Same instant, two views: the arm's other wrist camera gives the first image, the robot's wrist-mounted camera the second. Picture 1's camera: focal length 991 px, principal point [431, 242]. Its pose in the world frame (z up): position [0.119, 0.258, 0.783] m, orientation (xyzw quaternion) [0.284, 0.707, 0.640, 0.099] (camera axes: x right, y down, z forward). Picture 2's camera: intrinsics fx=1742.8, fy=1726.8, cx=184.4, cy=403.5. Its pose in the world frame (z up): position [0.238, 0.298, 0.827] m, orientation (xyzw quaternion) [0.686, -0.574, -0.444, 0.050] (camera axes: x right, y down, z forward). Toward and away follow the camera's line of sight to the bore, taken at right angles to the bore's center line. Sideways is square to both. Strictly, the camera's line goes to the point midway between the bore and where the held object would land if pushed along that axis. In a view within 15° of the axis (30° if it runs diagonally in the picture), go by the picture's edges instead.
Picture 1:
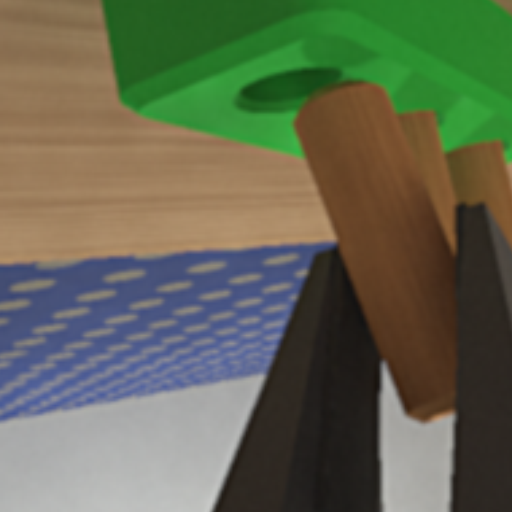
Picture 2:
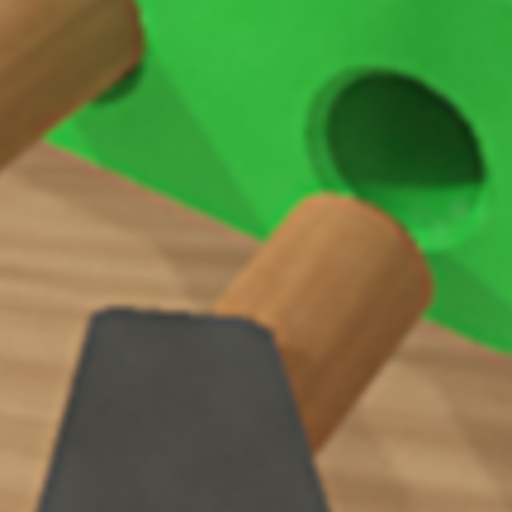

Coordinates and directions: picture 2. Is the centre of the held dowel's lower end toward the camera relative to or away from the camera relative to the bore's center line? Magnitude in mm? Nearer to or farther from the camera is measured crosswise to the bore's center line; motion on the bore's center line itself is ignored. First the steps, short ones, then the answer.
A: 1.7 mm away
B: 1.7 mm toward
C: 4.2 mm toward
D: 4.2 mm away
Picture 2: leading end at [371, 246], bore at [395, 161]
Picture 1: leading end at [335, 98], bore at [293, 91]
Let g be the gap along the axis, d the offset away from picture 2's camera, and s the offset to the right in picture 2
s ≈ 2.5 mm
In picture 2 it looks 4.8 mm out along the axis: 0.68 g + 0.74 d - 0.01 s = 4.8
In picture 1 it looks 1.5 mm out along the axis: 0.94 g - 0.02 d - 0.33 s = 1.5
Solving: g = 2.6 mm, d = 4.2 mm
=> D
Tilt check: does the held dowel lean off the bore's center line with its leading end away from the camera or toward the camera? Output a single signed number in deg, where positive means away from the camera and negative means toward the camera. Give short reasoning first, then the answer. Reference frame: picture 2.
If it were straight, the held dowel would be seen about 45° from end-on
It's seen about 54° from end-on
Its rear end leans 54 - 45 = 9° away from the camera, so its leading end points toward the camera
=> -9
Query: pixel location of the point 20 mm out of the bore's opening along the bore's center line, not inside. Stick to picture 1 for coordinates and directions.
[333, 275]
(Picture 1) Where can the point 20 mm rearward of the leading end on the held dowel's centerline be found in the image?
[406, 276]
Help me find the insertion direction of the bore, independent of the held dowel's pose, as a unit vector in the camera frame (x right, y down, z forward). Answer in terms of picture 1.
[-0.22, -0.96, 0.16]
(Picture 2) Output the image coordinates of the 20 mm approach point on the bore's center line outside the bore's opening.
[217, 344]
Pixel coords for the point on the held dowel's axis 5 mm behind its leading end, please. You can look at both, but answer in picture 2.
[329, 299]
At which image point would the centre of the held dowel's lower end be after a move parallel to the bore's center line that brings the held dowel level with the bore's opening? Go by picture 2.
[391, 225]
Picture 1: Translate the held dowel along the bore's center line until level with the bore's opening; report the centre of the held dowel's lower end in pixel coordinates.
[330, 75]
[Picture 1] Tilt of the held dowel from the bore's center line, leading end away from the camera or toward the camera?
Away
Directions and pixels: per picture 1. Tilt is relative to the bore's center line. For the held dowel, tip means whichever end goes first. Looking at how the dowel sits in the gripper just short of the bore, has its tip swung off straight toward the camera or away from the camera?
Its tip has swung 4° away from the camera.
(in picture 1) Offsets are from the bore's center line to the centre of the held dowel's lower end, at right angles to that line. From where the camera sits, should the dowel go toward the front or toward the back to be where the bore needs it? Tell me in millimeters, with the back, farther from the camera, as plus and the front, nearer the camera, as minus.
+2.7 mm
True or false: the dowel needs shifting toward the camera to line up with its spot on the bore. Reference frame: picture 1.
False
